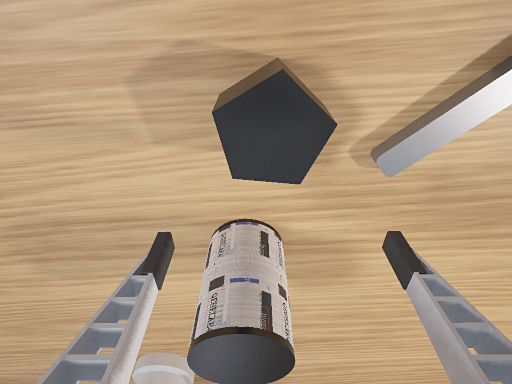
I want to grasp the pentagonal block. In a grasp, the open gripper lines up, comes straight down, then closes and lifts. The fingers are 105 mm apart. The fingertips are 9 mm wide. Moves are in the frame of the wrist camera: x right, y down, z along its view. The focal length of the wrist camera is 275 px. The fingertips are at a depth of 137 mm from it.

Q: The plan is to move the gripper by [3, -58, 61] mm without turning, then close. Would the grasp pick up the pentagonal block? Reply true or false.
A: true

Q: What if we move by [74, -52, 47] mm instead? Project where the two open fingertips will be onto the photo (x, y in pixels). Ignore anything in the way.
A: [304, 150] and [461, 149]
